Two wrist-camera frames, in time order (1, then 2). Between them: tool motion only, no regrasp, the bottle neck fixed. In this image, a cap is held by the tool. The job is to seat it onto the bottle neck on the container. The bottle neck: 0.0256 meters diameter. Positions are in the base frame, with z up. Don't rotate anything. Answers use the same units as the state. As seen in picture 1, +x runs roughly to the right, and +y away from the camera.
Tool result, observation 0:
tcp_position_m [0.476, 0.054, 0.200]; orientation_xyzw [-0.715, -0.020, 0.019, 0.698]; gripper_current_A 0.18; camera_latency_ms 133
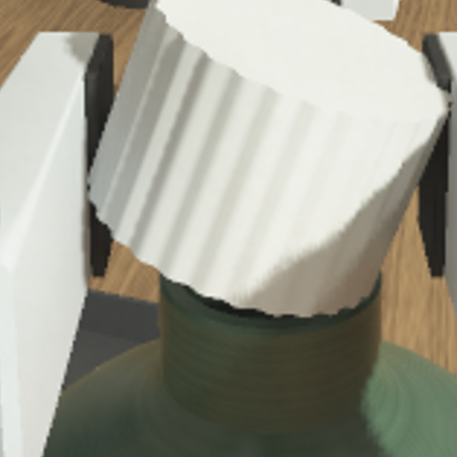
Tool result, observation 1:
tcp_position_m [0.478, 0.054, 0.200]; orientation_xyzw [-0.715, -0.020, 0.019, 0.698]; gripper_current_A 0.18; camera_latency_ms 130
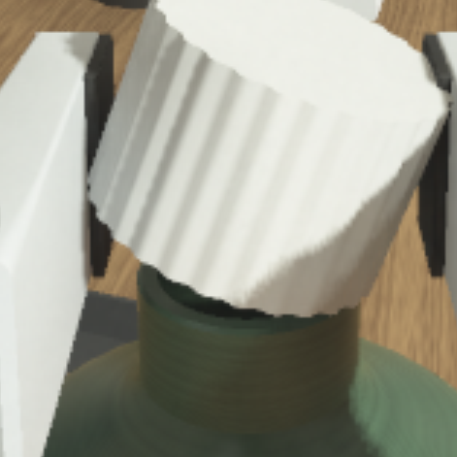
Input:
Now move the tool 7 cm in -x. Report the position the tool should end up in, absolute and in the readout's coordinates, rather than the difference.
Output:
[0.408, 0.054, 0.200]
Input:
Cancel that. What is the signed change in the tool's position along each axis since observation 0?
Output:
[0.002, 0.000, 0.000]
